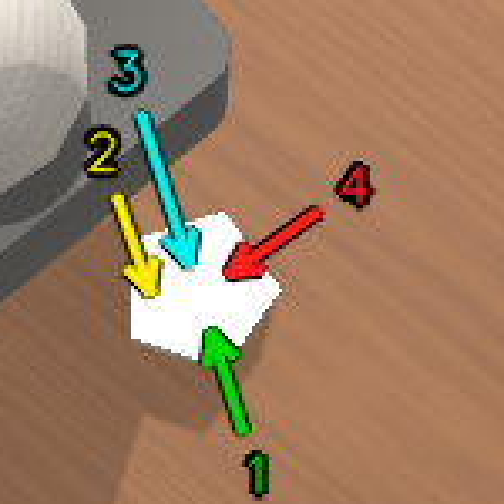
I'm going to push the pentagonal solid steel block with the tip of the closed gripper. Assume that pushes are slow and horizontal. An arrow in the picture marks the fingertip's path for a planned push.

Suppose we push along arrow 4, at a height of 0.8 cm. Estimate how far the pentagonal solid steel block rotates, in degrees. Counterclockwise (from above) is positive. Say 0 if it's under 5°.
0
